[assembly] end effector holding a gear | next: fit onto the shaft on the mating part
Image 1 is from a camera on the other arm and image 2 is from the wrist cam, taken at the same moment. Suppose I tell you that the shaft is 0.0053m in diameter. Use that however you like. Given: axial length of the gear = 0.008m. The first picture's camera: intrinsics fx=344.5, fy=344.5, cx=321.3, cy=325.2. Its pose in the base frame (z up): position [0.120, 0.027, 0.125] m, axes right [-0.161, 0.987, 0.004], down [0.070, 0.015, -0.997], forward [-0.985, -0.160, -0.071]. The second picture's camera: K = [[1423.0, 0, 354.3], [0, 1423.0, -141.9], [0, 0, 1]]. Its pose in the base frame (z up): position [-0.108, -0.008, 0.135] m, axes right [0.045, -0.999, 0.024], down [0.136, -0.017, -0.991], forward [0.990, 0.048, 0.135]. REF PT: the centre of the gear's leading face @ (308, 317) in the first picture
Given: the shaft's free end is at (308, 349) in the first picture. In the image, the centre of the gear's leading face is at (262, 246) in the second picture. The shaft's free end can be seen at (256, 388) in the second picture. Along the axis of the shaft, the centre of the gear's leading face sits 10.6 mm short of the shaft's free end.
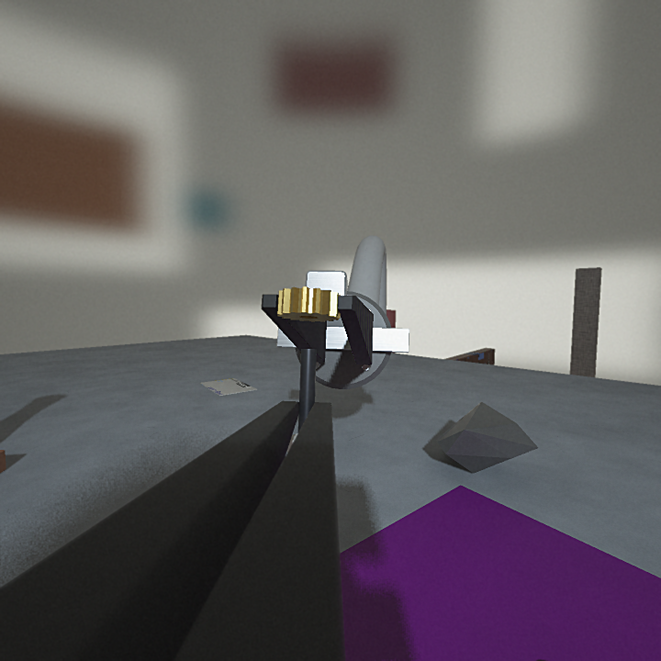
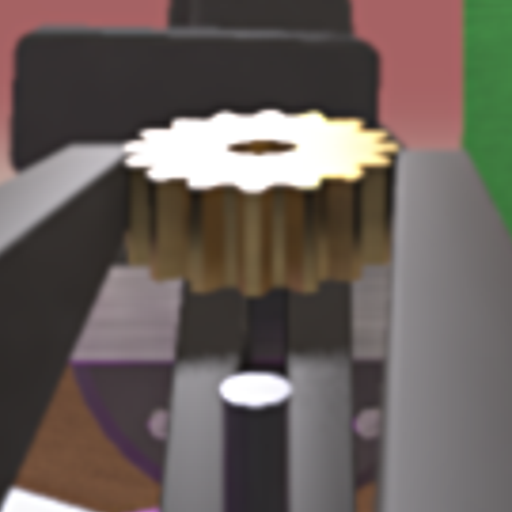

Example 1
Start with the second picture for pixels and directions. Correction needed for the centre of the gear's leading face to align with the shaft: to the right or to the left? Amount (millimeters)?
0 mm
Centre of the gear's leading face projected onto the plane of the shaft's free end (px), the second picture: (260, 379)
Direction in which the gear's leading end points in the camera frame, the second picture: [0.00, 1.00, 0.07]
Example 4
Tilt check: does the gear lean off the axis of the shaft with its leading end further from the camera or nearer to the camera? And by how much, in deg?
Further, 1 degree
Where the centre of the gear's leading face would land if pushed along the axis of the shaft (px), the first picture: (307, 348)
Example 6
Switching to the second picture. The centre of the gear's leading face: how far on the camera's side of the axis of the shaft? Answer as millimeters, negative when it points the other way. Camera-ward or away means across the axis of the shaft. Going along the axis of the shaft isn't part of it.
-2
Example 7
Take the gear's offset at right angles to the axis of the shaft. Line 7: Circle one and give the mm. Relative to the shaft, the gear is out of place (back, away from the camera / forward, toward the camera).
Back, away from the camera, 2 mm
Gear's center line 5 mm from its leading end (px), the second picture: (262, 183)
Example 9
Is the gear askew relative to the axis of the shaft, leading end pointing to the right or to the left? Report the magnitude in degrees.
Right, 1 degree
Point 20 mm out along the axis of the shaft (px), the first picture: (310, 291)
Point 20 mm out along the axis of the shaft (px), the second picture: (260, 133)
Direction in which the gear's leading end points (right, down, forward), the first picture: [-0.05, 0.99, -0.13]
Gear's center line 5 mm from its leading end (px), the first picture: (309, 302)
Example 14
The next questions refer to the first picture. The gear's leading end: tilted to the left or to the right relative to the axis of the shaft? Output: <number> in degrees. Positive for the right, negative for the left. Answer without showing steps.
-1
